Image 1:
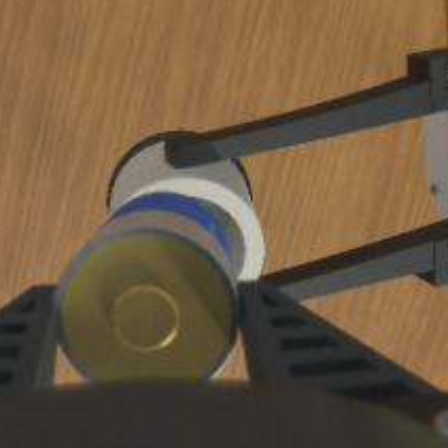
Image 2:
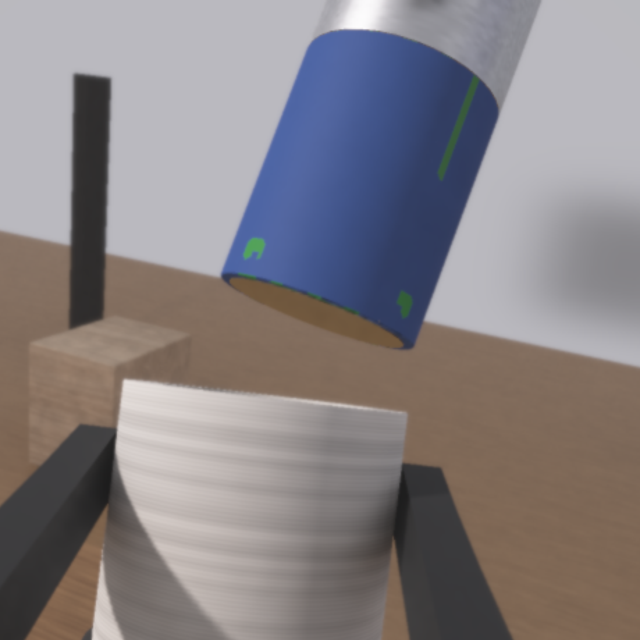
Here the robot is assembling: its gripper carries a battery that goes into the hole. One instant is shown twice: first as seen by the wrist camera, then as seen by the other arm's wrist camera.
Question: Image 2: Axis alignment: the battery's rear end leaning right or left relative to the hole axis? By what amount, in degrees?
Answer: right, 14 deg

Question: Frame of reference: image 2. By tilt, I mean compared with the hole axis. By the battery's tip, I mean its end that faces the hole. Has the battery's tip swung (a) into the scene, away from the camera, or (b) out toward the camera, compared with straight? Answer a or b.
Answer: b

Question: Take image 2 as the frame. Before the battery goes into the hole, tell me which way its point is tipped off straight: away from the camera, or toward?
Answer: Toward

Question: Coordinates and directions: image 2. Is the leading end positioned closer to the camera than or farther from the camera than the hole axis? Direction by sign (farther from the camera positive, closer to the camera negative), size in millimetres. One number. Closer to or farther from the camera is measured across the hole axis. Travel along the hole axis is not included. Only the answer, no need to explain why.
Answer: 4.8

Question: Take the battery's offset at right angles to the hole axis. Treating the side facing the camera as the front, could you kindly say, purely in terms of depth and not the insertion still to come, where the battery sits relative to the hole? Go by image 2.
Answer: Behind it
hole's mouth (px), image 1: [184, 253]
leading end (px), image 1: [163, 255]
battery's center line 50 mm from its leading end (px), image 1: [149, 302]
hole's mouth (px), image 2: [266, 396]
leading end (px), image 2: [315, 314]
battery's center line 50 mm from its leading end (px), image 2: [422, 30]
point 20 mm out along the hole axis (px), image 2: [281, 267]
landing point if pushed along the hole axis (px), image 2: [305, 400]
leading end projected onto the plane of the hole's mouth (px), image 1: [163, 235]
